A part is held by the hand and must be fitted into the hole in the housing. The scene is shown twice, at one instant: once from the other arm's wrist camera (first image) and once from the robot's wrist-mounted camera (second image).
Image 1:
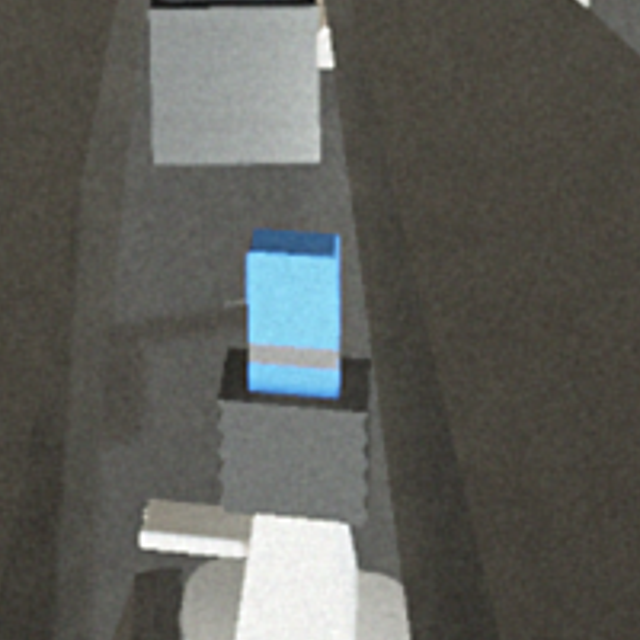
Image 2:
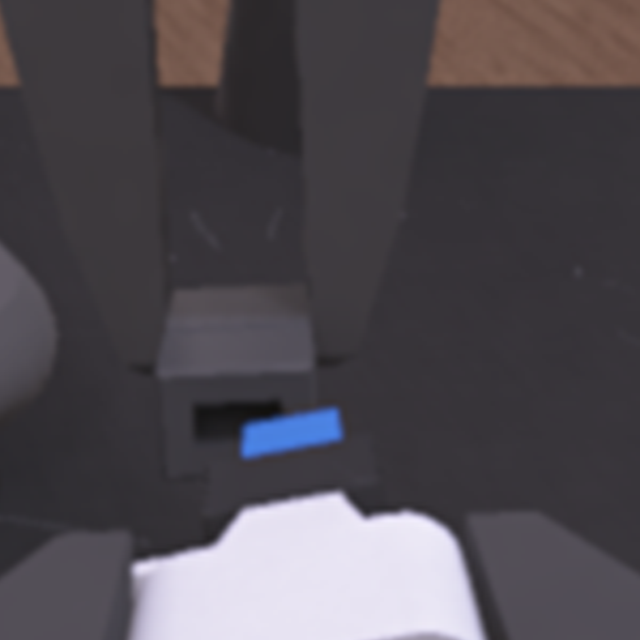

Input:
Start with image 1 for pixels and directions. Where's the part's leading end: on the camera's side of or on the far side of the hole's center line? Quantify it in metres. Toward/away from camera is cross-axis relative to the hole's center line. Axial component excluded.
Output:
Camera's side, 0.0013 m
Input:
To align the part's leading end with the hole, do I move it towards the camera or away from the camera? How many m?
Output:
Away, 0.0013 m
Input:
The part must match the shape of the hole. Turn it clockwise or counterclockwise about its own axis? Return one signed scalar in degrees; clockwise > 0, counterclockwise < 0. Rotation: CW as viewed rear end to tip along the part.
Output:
8
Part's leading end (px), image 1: (294, 243)
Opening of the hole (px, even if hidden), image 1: (235, 135)
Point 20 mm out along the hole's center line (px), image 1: (239, 345)
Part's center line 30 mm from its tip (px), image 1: (297, 553)
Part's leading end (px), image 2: (294, 438)
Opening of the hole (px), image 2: (237, 423)
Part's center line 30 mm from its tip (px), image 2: (300, 575)
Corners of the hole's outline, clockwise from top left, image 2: (190, 403), (282, 399), (284, 444), (193, 448)
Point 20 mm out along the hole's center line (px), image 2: (233, 501)
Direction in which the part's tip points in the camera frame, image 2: [-0.03, -0.17, 0.99]
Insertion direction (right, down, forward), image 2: [-0.03, -0.17, 0.99]
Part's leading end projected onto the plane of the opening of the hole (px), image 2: (293, 405)
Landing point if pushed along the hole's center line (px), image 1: (293, 143)
